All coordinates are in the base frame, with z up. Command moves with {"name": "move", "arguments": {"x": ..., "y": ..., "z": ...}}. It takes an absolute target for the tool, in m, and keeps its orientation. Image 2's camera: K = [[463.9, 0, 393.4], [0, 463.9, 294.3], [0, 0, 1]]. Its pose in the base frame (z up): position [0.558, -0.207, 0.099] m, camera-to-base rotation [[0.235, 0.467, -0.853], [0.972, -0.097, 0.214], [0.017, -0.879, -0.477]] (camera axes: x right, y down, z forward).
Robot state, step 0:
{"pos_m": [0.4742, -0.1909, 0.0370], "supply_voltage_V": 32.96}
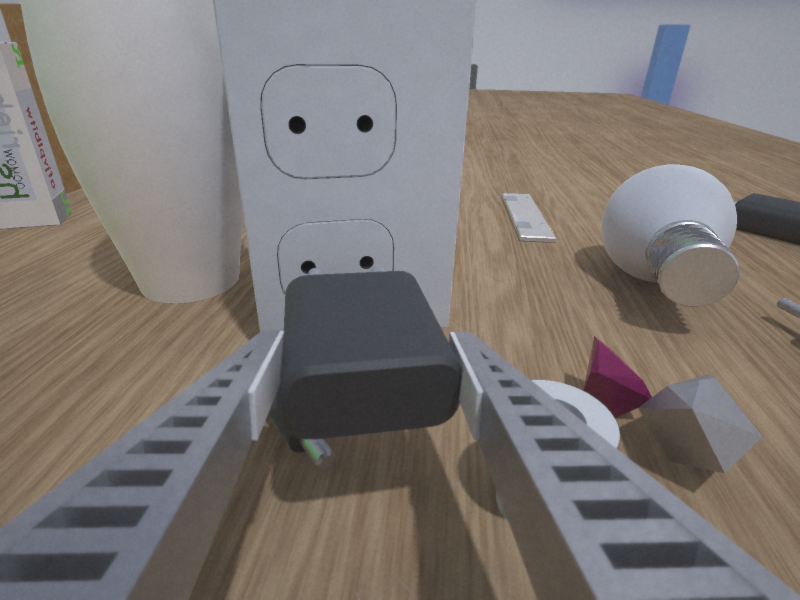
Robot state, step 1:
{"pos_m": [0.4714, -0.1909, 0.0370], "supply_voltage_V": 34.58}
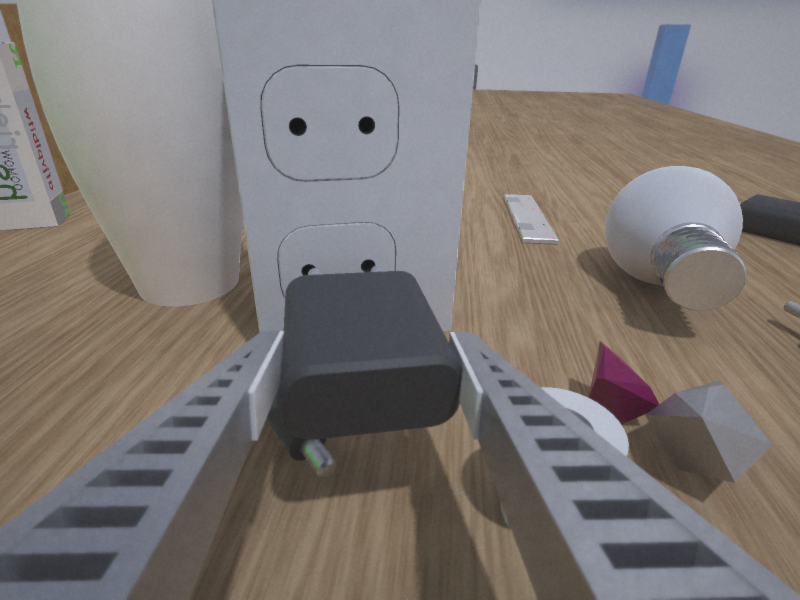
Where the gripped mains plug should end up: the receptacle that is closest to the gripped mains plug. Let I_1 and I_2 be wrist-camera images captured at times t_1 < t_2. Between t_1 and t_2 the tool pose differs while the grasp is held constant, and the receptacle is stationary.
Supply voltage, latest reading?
34.58 V

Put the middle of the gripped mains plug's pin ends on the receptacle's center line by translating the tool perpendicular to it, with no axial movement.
{"name": "move", "arguments": {"x": 0.4714, "y": -0.1924, "z": 0.0353}}

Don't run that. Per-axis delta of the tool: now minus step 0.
[-0.0028, 0.0000, 0.0000]
